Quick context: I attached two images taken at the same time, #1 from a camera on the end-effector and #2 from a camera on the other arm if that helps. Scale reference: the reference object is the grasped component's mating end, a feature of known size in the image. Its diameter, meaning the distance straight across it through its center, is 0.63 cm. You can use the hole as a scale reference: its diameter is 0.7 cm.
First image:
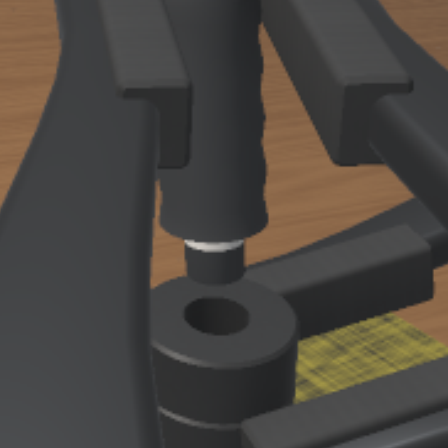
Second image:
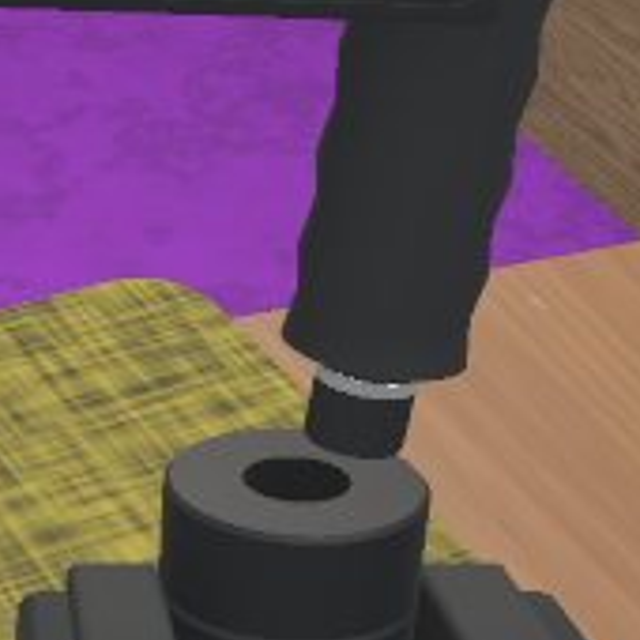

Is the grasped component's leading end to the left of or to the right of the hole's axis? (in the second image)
Right

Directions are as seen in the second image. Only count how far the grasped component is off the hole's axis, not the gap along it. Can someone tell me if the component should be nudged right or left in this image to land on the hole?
It should be nudged left.

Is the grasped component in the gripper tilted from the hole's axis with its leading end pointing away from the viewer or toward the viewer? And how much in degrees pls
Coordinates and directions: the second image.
3 degrees toward

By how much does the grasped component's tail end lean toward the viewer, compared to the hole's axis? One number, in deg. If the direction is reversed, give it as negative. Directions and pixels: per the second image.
-3

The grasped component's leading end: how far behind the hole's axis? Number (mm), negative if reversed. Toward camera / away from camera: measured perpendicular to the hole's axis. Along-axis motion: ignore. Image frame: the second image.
-0.5

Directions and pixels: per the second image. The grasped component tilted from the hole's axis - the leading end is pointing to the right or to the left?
Left
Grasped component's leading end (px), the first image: (215, 272)
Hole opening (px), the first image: (216, 315)
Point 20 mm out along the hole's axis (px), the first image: (223, 147)
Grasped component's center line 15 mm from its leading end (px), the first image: (210, 142)
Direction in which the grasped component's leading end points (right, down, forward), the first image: [0.08, 0.96, 0.25]
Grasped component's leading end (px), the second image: (352, 439)
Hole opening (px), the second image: (296, 479)
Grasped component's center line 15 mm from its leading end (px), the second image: (404, 207)
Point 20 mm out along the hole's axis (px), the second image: (323, 173)
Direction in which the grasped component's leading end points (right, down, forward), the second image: [-0.12, 0.88, 0.47]
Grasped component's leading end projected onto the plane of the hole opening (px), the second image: (347, 486)
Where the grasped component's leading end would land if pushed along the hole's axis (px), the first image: (214, 298)

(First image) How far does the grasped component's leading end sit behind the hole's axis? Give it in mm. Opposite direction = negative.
3.3

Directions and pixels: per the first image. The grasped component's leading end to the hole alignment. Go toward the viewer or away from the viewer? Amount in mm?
3.3 mm toward

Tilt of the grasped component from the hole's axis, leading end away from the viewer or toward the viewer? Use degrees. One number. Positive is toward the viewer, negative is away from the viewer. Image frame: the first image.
5

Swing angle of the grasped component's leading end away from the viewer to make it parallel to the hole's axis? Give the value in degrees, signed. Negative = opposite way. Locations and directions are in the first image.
5
